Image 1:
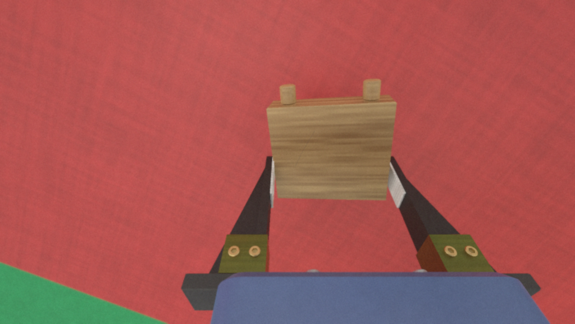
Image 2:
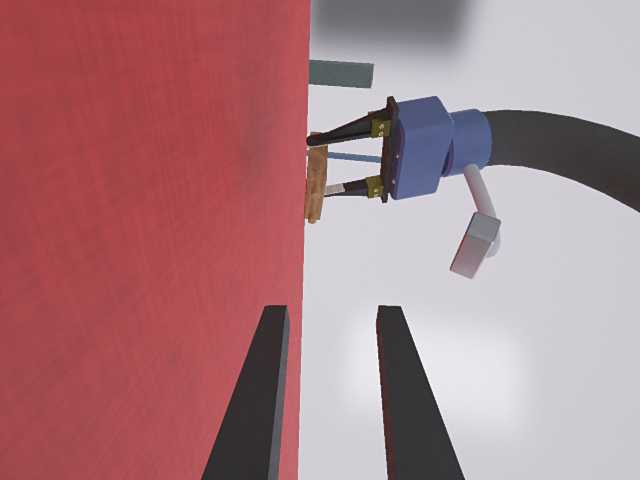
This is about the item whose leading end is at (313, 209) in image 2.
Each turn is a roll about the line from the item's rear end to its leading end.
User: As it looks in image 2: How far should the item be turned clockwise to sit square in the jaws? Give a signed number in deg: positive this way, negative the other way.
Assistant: -9
